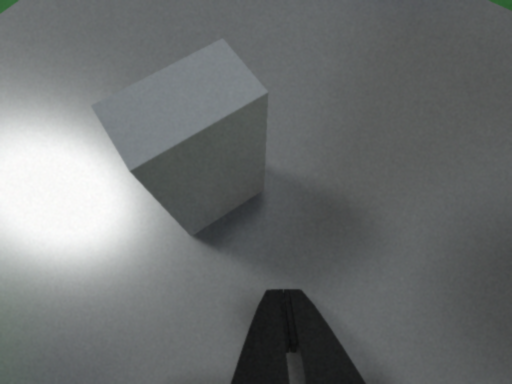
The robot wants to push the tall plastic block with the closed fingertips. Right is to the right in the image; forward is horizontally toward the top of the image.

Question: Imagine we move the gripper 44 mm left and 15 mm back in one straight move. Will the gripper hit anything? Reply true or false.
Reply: false
